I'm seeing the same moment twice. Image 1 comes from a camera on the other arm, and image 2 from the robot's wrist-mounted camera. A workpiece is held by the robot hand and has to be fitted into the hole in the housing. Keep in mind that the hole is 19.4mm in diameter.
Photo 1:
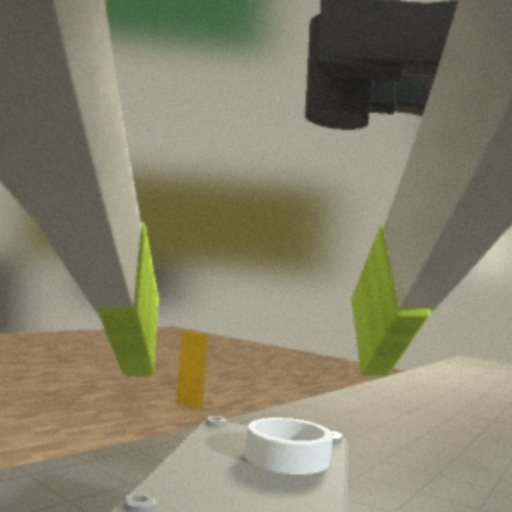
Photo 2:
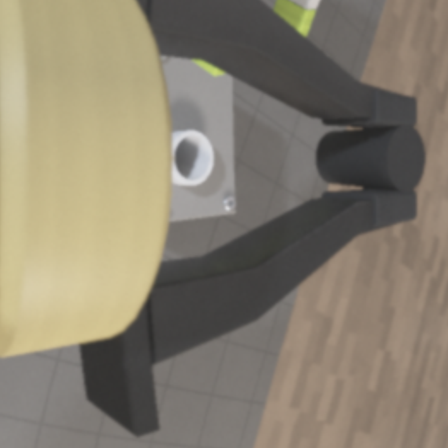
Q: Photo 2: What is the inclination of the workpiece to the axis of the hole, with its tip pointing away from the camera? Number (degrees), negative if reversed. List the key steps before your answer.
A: If it were straight, the workpiece would be seen about 50° from end-on
It's seen about 48° from end-on
Its tail end leans 50 - 48 = 2° closer to the camera, so its tip points farther from the camera
Final answer: 2

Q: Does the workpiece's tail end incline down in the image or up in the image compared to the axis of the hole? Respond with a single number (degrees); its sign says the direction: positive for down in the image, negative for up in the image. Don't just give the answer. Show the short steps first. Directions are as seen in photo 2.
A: Tip at (333, 157)
20 mm back along its center line: (383, 158)
If it were straight, that would be at (384, 157)
The difference has a component of 0.7 px down in the image
At about 3.33 px/mm, that's 0.7 / 3.33 = 0.2 mm
Its tail end leans asin(0.2 / 20) = 1° that way, so its tip points up in the image
Final answer: 1

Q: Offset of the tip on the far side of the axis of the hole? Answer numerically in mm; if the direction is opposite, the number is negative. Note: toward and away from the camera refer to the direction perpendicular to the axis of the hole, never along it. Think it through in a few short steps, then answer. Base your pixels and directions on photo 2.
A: Photo 2: tip at (333, 157), hole at (192, 157)
Photo 1: tip at (336, 120), hole at (290, 429)
Let g be the gap along the axis, d the offset away from photo 2's camera, and s the offset downward in photo 2
s ≈ 0.0 mm
In photo 2 it looks 45.0 mm out along the axis: 0.58 g + 0.82 d = 45.0
In photo 1 it looks 81.0 mm out along the axis: 0.96 g + 0.03 d + 0.28 s = 81.0
Solving: g = 84.5 mm, d = -4.9 mm
Final answer: -4.9
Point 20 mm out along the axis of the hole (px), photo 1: (298, 357)
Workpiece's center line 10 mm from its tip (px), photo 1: (339, 86)
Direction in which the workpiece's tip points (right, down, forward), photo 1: [-0.12, 0.98, 0.13]
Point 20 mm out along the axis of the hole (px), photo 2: (220, 157)
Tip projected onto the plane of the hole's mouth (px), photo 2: (183, 157)
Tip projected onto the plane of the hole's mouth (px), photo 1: (307, 432)

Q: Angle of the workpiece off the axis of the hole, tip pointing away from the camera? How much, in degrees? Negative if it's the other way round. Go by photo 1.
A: 0

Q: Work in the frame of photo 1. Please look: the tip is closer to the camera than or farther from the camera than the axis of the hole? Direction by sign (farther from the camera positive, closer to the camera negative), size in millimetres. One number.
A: -0.4
